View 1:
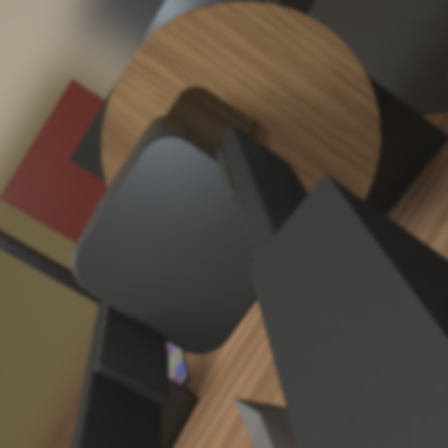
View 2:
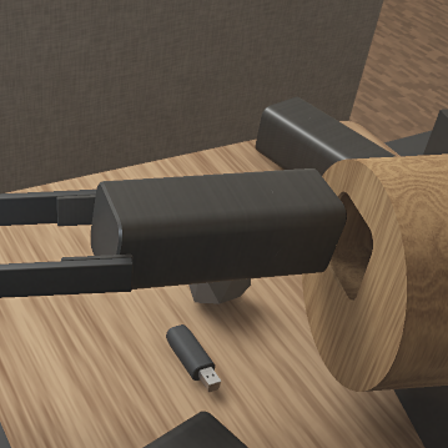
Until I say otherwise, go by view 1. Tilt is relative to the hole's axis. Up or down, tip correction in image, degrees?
Up 8°
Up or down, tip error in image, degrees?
Down 8°
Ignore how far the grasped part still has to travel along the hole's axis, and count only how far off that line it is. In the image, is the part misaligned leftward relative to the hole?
Yes
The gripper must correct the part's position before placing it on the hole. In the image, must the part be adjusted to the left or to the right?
To the right
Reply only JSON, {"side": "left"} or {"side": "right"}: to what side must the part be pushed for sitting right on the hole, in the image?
{"side": "right"}
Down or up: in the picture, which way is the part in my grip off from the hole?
down
